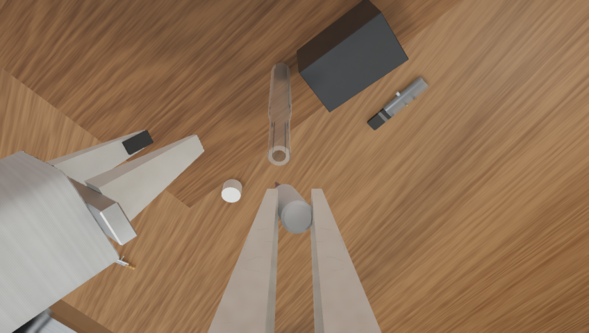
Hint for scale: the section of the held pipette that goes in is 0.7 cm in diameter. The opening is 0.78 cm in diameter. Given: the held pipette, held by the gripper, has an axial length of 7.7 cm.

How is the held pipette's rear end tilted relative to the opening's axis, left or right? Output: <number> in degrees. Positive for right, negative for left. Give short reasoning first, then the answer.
Tip at (276, 183)
50 mm back along its center line: (287, 201)
If it were straight, that would be at (273, 257)
The difference has a component of 11.9 px right
At about 2.58 px/mm, that's 11.9 / 2.58 = 4.6 mm
Its rear end leans asin(4.6 / 50) = 5° that way, so its tip points left
So: +5

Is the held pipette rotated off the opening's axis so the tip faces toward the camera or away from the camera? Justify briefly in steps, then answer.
If it were straight, the held pipette would be seen about 37° from end-on
It's seen about 9° from end-on
Its rear end leans 37 - 9 = 28° toward the camera, so its tip points away from the camera
So: away
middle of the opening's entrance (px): (279, 156)
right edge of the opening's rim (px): (285, 156)
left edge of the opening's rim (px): (272, 155)
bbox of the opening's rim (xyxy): [272, 150, 285, 161]
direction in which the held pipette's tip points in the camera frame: [-0.14, -0.09, 0.99]
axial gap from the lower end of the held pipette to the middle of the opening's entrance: 25.3 mm
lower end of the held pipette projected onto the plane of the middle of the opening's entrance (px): (276, 156)
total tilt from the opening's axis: 29 deg
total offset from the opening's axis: 1.3 mm
